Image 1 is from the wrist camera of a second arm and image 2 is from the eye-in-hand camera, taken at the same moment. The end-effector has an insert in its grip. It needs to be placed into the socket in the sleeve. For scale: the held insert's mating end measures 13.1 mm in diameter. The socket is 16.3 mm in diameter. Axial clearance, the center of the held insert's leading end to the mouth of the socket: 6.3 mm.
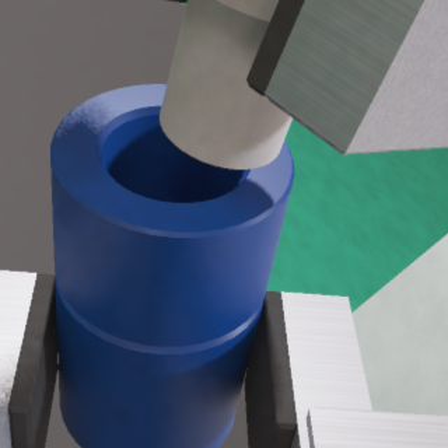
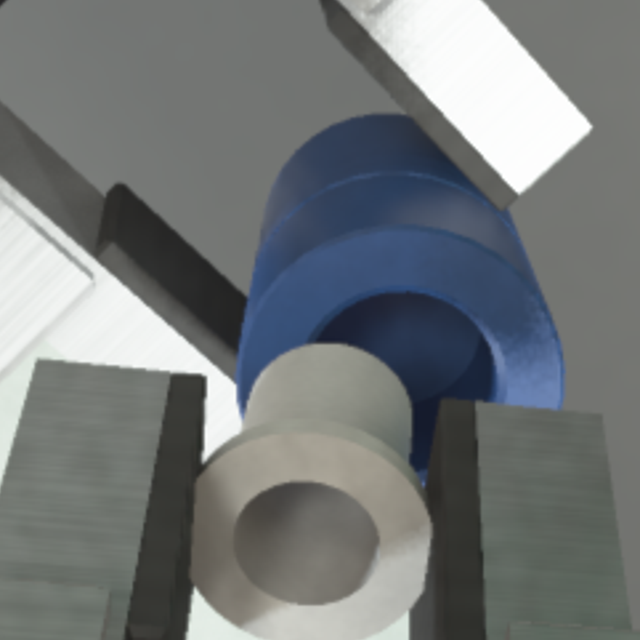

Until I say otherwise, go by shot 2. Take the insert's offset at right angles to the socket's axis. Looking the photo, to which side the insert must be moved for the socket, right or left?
Right
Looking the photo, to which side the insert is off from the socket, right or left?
Left
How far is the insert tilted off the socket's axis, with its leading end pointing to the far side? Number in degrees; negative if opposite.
-6
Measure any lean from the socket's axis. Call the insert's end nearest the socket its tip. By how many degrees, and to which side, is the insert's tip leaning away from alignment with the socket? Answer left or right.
5 degrees, right
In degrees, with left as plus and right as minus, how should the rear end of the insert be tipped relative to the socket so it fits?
-5°
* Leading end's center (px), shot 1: (220, 129)
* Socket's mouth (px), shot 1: (174, 151)
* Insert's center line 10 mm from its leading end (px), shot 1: (248, 41)
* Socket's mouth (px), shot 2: (401, 387)
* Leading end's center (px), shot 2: (330, 417)
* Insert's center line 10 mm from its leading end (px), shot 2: (318, 482)
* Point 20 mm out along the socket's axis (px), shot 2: (411, 486)
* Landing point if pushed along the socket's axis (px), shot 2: (330, 389)
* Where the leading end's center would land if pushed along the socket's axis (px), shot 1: (213, 177)
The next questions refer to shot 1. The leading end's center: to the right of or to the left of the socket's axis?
Right
